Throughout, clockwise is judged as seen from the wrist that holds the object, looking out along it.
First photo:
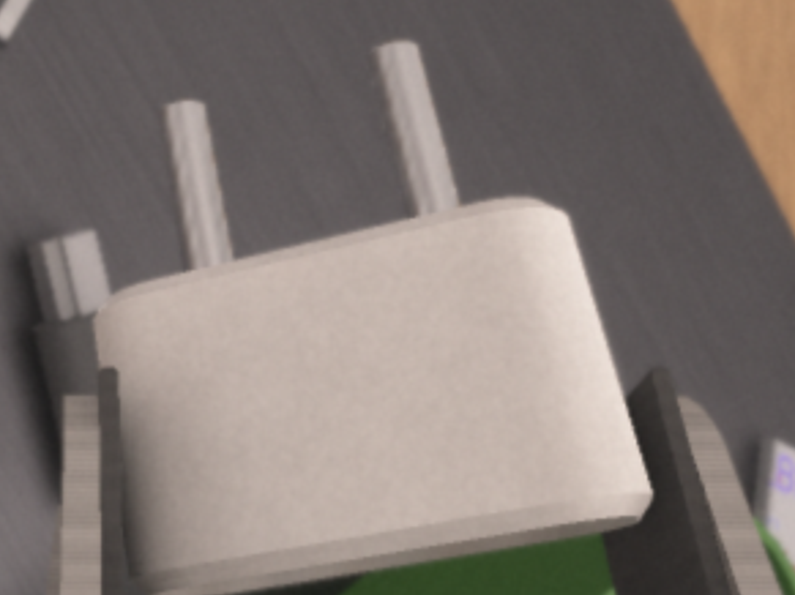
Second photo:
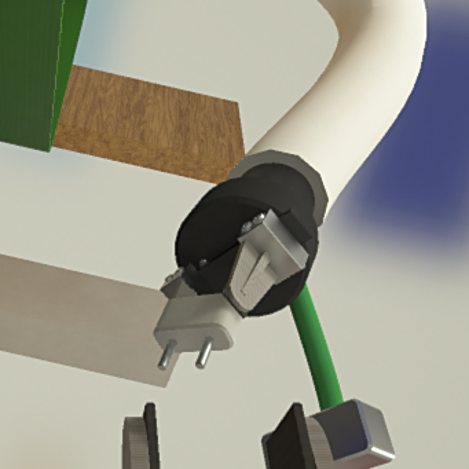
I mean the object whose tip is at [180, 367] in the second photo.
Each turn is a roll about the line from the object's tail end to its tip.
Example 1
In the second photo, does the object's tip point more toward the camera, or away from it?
Toward
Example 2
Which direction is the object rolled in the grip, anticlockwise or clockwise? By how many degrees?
Anticlockwise, 21.6 degrees
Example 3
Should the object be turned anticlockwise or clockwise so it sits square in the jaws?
Clockwise
